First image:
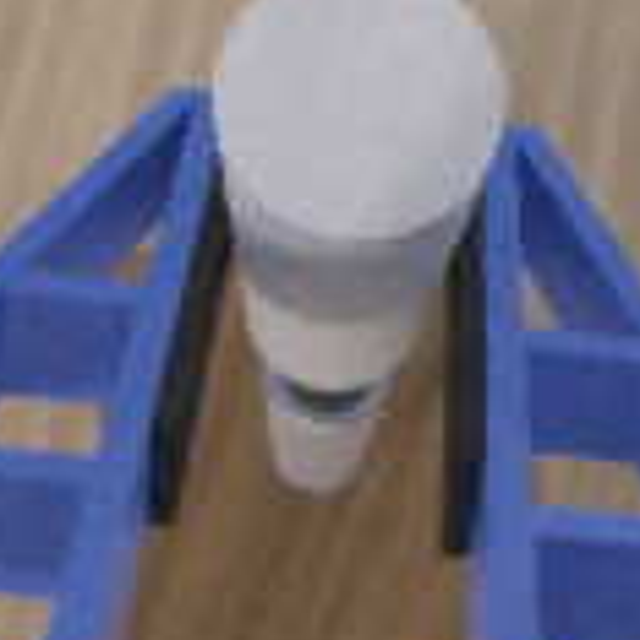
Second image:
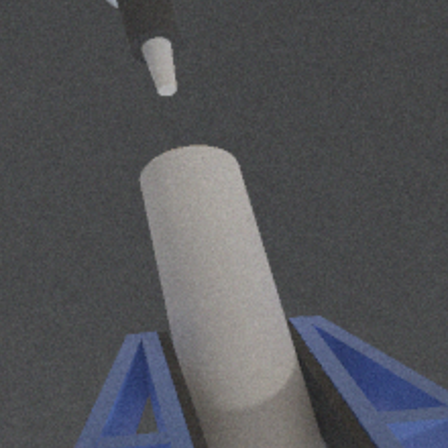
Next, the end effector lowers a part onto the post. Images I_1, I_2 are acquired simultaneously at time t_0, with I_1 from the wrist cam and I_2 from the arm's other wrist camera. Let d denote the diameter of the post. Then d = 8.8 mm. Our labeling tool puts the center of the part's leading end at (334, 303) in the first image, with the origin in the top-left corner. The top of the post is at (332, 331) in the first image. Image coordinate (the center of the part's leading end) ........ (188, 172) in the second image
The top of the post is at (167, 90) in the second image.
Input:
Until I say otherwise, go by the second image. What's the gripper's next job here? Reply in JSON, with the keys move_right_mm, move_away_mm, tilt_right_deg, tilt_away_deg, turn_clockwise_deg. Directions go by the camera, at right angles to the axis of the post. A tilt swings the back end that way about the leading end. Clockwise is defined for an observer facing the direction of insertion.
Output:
{"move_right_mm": 0.0, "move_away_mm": 0.0, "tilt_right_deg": 0, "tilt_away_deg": 0, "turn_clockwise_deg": 0}

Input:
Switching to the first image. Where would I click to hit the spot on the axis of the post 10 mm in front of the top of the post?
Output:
(334, 310)

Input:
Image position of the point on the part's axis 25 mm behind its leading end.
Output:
(343, 234)

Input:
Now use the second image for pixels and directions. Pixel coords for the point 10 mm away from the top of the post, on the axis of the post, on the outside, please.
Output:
(182, 150)

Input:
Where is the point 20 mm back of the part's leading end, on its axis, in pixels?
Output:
(226, 323)

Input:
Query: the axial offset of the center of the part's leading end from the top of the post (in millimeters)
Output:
13.4 mm

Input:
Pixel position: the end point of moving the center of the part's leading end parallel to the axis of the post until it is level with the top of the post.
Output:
(167, 90)

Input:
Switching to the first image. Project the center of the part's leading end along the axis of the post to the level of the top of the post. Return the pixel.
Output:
(331, 330)
